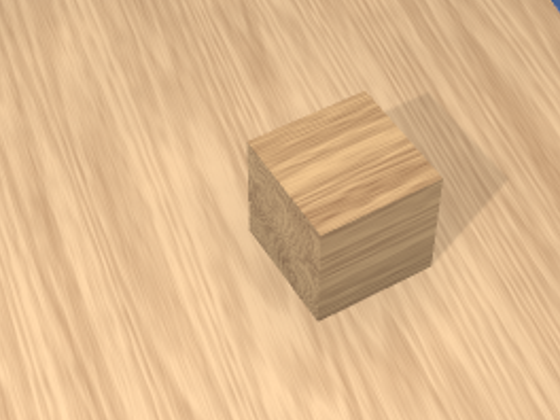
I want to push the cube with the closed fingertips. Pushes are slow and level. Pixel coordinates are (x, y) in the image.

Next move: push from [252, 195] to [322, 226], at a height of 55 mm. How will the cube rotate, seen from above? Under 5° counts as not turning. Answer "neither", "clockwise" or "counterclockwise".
counterclockwise
